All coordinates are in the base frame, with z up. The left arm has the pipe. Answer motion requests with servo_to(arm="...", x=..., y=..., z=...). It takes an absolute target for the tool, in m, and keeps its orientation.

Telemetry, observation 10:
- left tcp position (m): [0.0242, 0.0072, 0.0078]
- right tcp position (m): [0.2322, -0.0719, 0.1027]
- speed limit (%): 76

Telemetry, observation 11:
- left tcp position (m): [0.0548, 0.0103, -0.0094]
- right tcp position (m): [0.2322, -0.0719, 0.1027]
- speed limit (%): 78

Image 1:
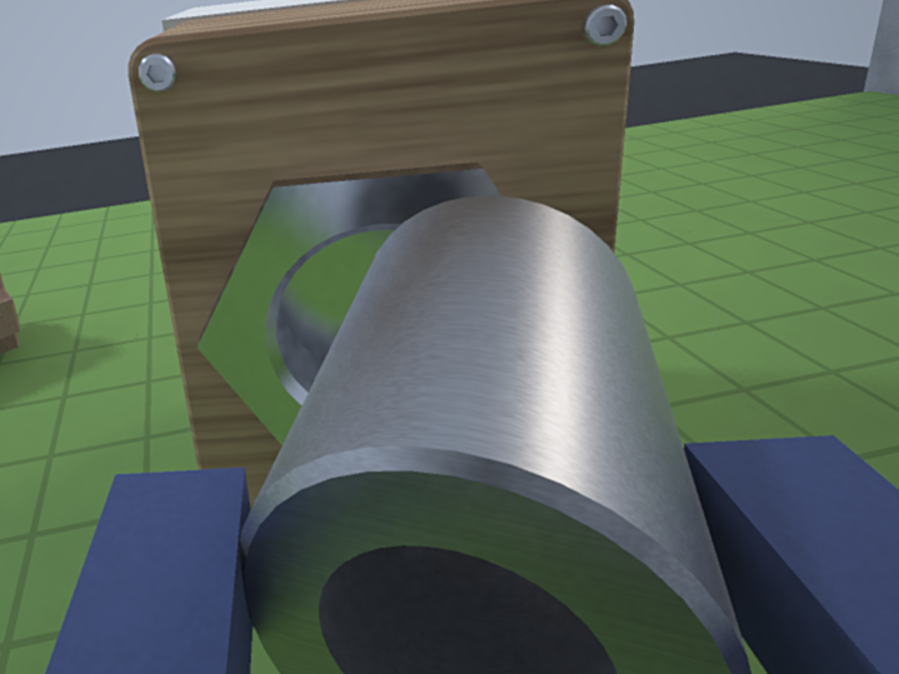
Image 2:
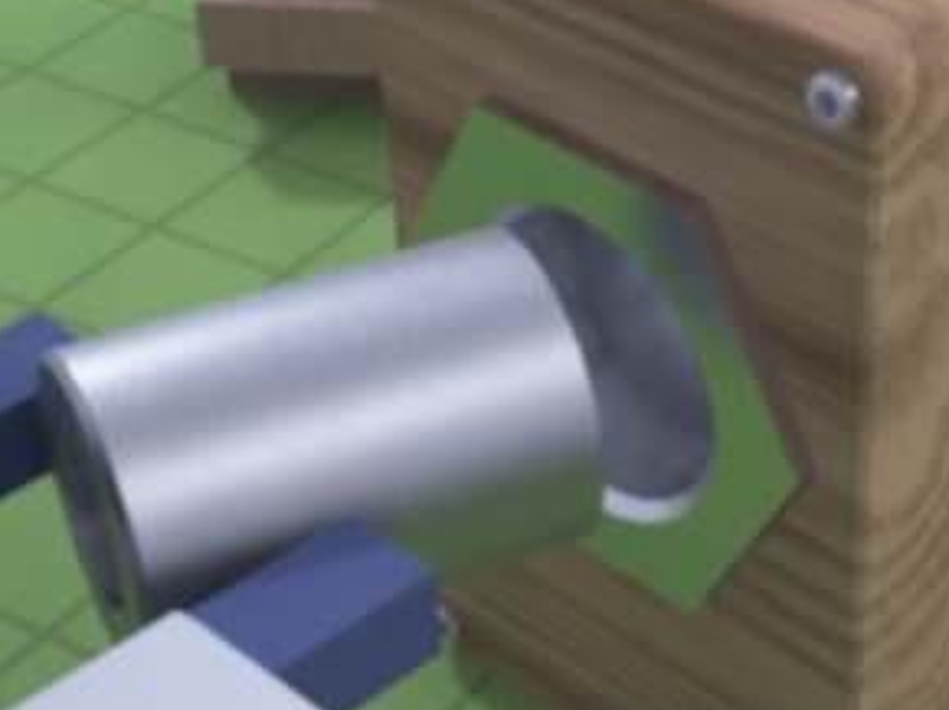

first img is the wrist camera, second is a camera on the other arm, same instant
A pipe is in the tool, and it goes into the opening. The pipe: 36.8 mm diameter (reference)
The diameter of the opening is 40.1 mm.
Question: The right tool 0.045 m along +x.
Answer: servo_to(arm="right", x=0.2772, y=-0.0719, z=0.1027)
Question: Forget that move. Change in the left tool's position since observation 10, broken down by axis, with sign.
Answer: [0.0306, 0.0031, -0.0172]
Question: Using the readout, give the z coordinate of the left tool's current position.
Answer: -0.0094 m
